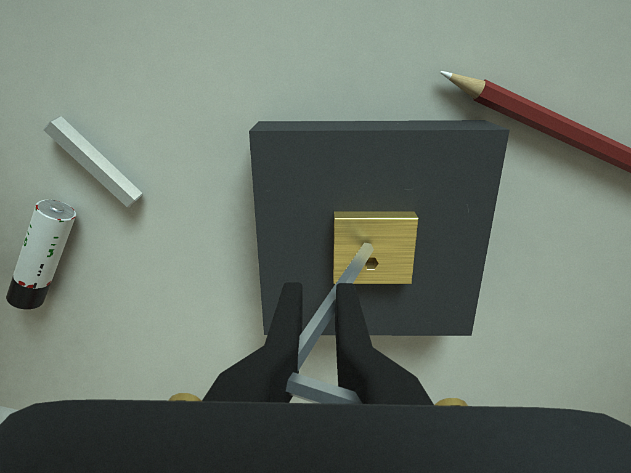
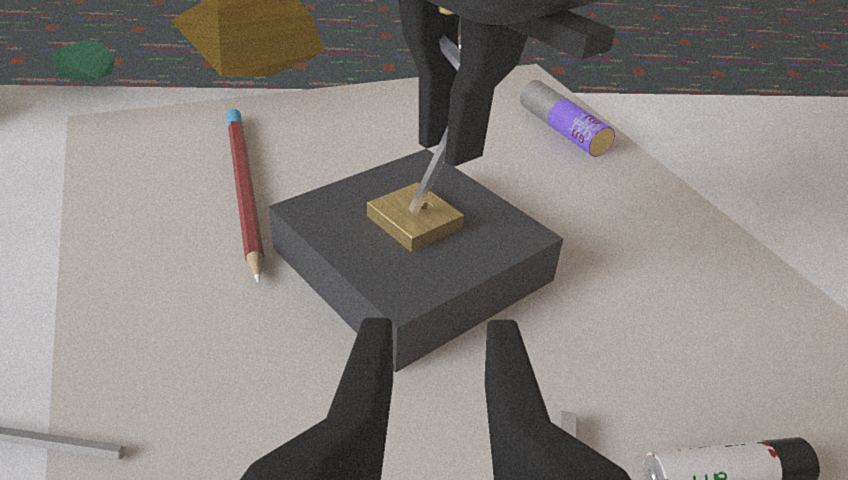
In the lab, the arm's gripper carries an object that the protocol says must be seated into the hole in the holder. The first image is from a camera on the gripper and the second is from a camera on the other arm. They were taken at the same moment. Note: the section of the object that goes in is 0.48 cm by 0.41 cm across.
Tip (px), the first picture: [367, 248]
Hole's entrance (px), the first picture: [371, 263]
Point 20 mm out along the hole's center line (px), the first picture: [377, 292]
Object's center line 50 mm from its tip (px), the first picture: [311, 332]
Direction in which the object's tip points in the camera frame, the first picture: [0.39, -0.40, 0.83]
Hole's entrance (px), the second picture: [425, 205]
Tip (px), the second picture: [414, 209]
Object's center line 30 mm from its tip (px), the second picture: [438, 159]
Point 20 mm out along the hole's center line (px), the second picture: [428, 162]
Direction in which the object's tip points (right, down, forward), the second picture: [-0.31, 0.55, 0.78]
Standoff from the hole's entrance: 2.1 mm
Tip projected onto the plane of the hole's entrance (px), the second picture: [414, 213]
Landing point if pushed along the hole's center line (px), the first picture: [367, 245]

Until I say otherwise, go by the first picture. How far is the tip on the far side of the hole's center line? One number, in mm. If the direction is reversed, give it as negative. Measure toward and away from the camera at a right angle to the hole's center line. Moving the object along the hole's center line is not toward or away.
-7.5

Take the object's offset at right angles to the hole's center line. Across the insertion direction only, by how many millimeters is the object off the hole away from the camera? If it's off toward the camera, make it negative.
-7.5 mm

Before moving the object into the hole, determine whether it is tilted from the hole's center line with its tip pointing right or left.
Right

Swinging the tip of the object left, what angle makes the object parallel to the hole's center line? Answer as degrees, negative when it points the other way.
22

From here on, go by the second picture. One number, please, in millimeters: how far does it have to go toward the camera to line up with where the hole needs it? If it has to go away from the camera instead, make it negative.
-6.1 mm
